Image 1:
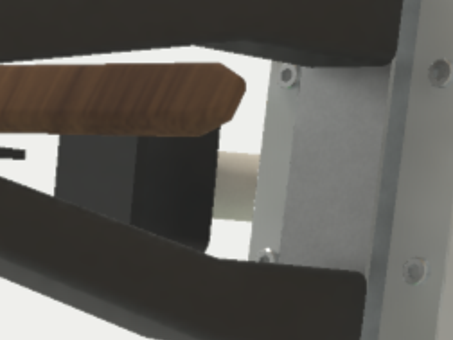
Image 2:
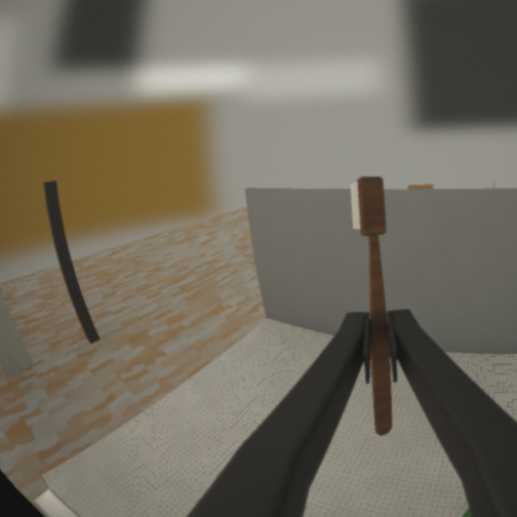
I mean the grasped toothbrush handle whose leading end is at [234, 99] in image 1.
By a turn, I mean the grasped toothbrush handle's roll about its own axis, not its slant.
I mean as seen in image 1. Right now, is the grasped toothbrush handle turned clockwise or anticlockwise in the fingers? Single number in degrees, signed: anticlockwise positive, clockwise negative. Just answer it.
-30

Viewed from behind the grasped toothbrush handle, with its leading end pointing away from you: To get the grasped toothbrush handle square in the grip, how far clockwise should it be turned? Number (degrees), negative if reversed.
+30

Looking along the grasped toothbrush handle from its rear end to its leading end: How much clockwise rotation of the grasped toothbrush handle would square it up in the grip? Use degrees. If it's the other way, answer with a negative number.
+30

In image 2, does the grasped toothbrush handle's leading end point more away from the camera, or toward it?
Away

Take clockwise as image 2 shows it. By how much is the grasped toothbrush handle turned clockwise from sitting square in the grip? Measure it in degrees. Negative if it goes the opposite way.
-30
